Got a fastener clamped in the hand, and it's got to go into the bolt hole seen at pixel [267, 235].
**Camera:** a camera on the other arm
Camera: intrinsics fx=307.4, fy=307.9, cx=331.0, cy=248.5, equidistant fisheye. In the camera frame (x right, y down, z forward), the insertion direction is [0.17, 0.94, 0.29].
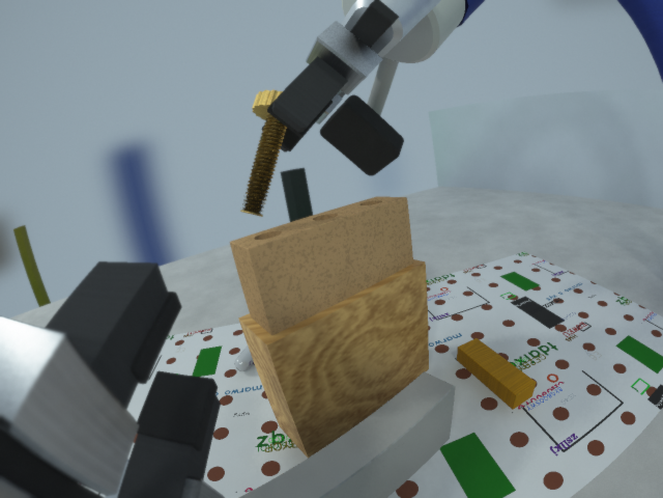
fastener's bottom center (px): (251, 214)
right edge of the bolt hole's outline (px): (281, 232)
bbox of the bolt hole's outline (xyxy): [254, 231, 281, 239]
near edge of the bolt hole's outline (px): (268, 238)
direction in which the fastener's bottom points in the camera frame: [-0.24, 0.97, 0.04]
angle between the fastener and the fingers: 23°
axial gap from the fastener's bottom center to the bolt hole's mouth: 9.5 mm
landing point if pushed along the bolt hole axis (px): (255, 232)

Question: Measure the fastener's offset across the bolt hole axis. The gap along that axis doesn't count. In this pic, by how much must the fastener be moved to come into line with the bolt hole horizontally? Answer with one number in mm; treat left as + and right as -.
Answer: -5.5 mm

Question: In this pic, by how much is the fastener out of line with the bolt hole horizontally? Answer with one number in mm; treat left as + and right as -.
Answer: +5.5 mm

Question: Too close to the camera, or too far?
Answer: Too far.

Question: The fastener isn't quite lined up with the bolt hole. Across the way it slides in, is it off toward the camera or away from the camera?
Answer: away

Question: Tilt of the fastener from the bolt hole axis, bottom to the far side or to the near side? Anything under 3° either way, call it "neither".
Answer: near side

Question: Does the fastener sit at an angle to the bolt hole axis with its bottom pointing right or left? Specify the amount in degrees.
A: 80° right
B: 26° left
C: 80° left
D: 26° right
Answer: B

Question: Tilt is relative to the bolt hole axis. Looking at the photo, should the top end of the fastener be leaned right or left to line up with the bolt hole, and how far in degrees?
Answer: Left, 26°
